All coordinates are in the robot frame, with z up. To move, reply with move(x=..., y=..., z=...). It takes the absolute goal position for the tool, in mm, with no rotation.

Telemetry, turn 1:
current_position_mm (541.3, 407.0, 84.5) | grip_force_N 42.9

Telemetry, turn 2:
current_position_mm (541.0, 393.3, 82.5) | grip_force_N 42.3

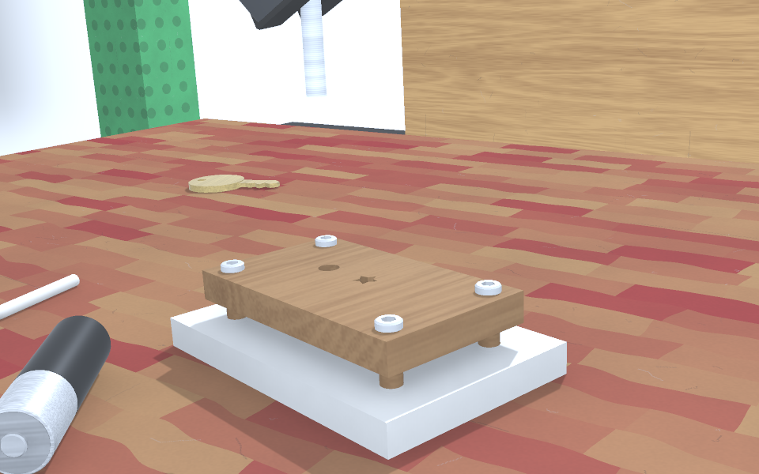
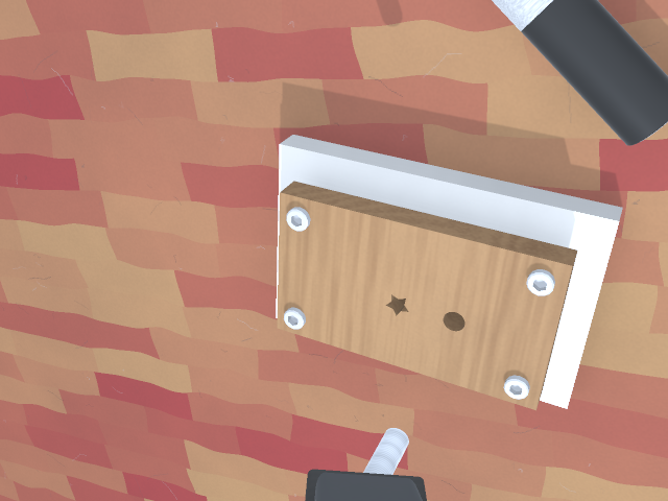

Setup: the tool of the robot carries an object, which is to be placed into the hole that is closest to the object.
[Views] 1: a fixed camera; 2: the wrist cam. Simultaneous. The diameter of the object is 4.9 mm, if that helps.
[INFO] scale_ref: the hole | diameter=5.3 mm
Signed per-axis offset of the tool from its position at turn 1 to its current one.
(-0.3, -13.7, -2.0)
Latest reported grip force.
42.3 N
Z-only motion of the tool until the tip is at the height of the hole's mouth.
move(x=541.0, y=393.3, z=40.4)
